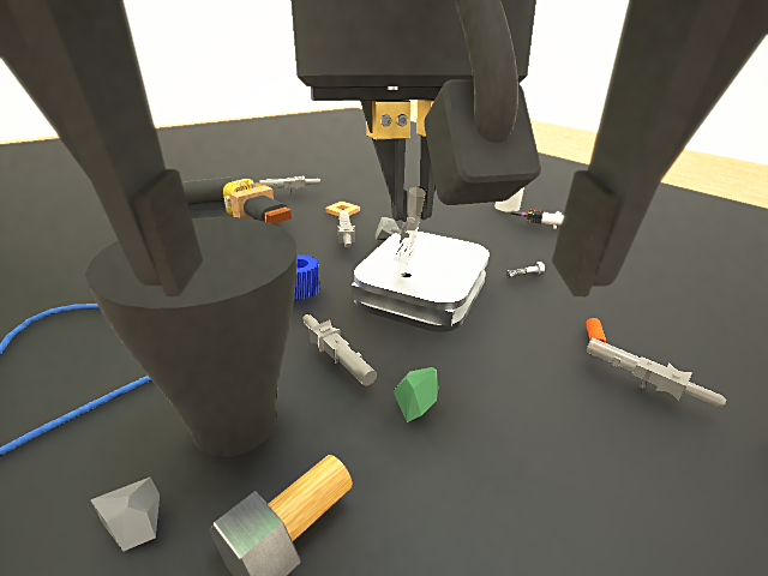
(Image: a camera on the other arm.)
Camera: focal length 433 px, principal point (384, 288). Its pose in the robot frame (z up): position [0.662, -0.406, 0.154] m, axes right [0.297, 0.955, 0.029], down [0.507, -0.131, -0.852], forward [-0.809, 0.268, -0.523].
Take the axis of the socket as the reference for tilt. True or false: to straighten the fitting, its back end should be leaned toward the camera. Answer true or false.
false
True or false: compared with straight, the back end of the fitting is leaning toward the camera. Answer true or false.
true
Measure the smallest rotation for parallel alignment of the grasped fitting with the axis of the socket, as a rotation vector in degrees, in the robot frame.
[0, -16, 0]
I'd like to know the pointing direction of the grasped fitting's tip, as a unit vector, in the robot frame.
[-0.27, -0.01, -0.96]
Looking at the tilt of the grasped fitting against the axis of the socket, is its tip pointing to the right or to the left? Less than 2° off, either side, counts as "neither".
left
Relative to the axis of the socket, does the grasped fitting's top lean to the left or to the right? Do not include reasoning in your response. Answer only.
right
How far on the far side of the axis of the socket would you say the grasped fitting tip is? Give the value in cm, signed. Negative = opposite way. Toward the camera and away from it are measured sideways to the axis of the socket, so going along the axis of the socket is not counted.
-0.14
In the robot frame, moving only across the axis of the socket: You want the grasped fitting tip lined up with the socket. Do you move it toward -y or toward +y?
+y
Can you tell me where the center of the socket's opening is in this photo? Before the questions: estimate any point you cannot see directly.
(406, 275)
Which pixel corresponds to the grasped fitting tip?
(400, 275)
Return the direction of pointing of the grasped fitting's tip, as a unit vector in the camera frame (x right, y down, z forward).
[-0.11, 0.69, 0.72]
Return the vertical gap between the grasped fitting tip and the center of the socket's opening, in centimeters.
0.07
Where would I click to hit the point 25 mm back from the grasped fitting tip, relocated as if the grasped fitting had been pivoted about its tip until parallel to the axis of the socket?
(402, 238)
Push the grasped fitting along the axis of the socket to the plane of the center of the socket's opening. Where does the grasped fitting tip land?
(400, 275)
